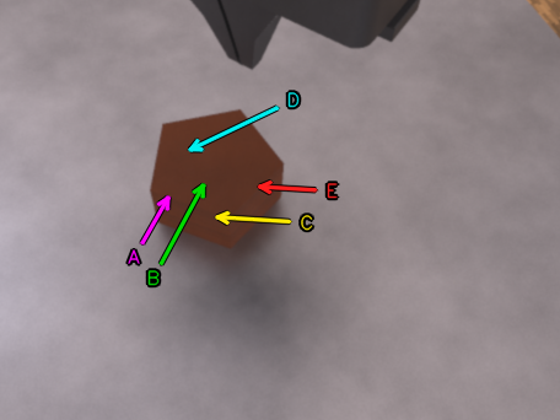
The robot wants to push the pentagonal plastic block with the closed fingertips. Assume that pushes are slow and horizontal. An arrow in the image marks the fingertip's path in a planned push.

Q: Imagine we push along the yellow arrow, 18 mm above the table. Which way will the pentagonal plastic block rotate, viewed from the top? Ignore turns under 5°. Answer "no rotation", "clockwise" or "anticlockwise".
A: clockwise
